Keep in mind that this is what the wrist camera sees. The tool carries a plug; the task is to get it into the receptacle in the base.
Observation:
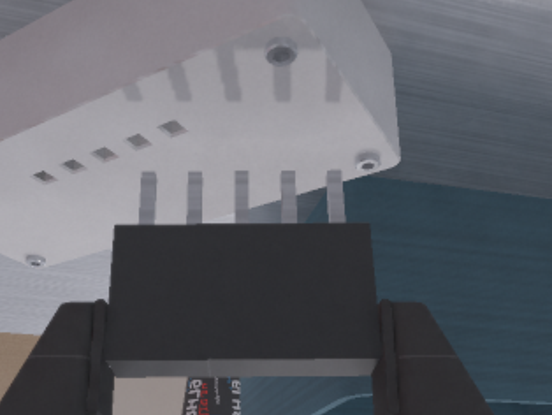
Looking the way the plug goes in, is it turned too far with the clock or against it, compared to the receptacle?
With it
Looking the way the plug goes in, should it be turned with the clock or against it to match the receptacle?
Against it
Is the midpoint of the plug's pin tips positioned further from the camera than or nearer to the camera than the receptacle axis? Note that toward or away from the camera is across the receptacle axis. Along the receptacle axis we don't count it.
Nearer
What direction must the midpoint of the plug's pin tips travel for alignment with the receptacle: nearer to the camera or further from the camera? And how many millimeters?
10.4 mm further
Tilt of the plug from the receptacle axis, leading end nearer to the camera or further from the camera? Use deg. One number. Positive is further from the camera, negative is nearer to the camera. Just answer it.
4
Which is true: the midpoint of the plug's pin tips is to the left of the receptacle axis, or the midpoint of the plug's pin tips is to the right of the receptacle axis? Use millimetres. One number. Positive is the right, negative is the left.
24.7
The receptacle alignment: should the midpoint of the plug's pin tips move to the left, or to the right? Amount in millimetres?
24.7 mm left
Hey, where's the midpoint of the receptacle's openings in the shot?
(104, 155)
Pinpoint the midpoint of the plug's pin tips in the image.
(241, 174)
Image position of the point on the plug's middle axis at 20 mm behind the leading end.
(242, 278)
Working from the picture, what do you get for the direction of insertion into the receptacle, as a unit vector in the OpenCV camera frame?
[0.00, -0.95, 0.32]
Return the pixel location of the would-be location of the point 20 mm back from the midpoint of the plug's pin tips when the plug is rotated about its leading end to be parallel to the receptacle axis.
(241, 281)
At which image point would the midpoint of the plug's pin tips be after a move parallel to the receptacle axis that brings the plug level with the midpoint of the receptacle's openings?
(241, 132)
